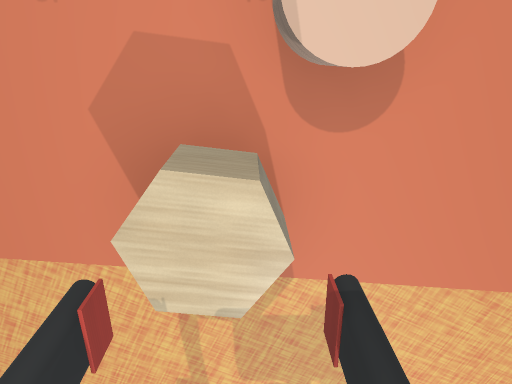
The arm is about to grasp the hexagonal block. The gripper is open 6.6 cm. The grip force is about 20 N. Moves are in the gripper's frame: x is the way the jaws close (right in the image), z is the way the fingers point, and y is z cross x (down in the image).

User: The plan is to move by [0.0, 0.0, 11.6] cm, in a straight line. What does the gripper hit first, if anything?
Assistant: The hexagonal block

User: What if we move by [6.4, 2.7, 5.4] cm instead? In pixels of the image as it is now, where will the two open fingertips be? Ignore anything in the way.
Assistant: [294, 276] and [430, 273]

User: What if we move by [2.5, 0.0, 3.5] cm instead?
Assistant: [203, 248] and [368, 245]

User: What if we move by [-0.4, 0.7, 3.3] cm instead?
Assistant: [130, 267] and [296, 264]

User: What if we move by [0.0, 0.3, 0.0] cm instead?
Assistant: [110, 316] and [324, 312]
